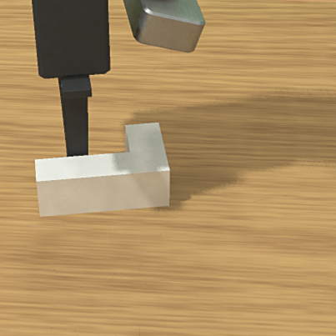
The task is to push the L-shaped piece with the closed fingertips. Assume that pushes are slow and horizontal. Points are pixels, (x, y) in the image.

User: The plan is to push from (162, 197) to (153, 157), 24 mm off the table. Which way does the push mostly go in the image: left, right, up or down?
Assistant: up

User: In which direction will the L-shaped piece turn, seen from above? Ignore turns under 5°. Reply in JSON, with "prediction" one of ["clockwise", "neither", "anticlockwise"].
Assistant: {"prediction": "anticlockwise"}
